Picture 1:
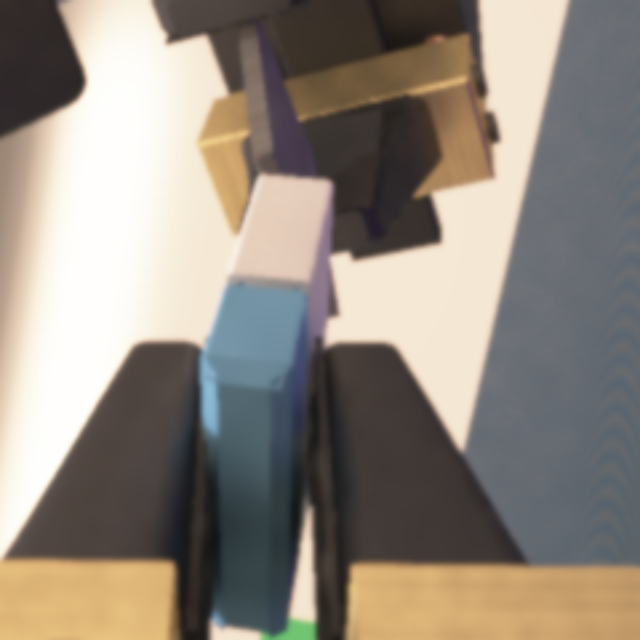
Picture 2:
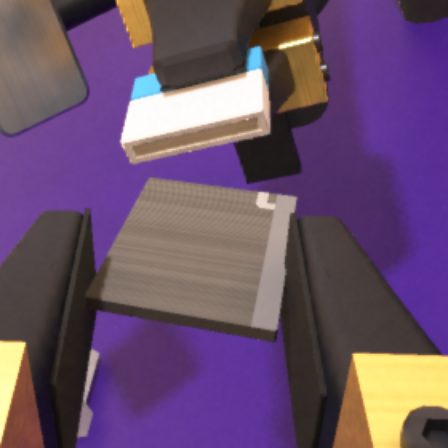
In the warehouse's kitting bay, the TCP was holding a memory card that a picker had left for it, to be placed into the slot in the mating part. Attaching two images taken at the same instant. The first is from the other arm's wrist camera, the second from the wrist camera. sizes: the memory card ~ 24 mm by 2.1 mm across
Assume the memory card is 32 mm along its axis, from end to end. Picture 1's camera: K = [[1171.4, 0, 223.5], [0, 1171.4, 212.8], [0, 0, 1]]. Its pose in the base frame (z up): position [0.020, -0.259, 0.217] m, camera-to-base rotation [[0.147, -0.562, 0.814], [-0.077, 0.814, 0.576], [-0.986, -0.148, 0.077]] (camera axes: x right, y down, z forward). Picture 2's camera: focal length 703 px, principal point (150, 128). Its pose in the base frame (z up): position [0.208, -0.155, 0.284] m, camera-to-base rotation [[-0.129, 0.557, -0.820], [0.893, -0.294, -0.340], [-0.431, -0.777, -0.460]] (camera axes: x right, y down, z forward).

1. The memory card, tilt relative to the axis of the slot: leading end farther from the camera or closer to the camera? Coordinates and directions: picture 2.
Farther
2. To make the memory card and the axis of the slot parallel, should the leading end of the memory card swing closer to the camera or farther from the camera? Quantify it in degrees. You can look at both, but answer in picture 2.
Closer, 11°
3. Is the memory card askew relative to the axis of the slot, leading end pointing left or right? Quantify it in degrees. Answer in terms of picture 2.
Right, 9°
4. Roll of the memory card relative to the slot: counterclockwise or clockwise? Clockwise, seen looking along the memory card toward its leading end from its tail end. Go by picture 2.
Clockwise
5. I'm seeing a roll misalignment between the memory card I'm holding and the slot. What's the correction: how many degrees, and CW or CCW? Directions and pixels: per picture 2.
19° CCW
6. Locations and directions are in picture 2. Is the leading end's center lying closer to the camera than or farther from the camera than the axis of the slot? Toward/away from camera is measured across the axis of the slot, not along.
Closer
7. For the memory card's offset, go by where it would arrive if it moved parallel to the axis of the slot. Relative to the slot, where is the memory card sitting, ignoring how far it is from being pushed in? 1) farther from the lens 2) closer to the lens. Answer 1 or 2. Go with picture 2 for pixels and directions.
2
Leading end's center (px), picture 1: (299, 242)
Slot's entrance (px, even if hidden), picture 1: (293, 309)
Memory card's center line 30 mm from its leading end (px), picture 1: (276, 88)
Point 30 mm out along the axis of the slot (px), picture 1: (333, 138)
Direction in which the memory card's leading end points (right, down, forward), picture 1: [0.05, 0.62, -0.78]
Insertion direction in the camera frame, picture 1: [-0.19, 0.55, -0.81]
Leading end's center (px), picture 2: (221, 191)
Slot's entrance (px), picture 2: (194, 138)
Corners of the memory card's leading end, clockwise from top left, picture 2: (149, 176), (296, 196), (295, 207), (149, 187)
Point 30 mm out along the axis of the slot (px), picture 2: (182, 256)
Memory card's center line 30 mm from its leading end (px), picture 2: (180, 308)
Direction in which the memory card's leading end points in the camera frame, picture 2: [0.26, -0.41, 0.88]
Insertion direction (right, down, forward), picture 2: [0.11, -0.59, 0.80]
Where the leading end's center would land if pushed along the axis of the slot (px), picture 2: (224, 122)
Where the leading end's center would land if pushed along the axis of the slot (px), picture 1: (269, 363)
